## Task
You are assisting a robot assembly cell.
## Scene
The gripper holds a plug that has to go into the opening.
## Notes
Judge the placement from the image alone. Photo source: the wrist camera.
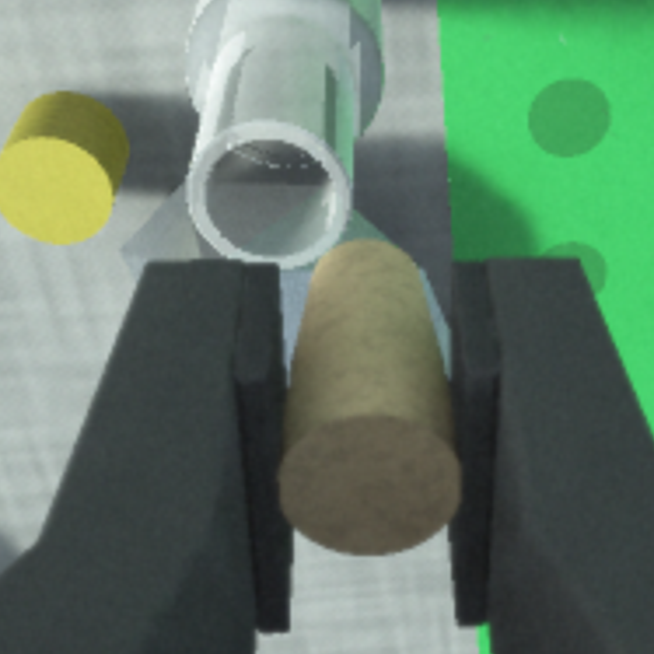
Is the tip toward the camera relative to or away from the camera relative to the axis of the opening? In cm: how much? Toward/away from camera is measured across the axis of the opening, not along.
toward, 0.3 cm

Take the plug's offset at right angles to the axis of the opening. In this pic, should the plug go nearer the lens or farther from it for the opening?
Farther

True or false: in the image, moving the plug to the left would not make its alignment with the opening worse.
True

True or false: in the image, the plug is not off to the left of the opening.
True

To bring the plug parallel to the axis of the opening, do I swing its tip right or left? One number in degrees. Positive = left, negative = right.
0

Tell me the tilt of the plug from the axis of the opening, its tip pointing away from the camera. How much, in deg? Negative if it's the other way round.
0

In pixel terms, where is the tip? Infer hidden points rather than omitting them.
(366, 287)

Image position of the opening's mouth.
(270, 200)

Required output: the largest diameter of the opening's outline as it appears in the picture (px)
133 px

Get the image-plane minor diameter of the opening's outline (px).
116 px

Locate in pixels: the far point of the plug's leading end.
(362, 334)

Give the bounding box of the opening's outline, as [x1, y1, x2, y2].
[204, 139, 335, 257]

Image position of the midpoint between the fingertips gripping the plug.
(368, 391)

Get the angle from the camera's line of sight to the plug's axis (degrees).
31°

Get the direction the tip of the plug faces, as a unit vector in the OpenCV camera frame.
[-0.08, -0.61, 0.79]

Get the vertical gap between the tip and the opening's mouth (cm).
2.1 cm

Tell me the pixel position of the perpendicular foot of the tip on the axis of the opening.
(256, 314)

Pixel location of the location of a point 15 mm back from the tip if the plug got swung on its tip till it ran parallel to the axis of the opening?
(367, 389)

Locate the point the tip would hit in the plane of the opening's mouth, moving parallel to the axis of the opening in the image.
(365, 176)
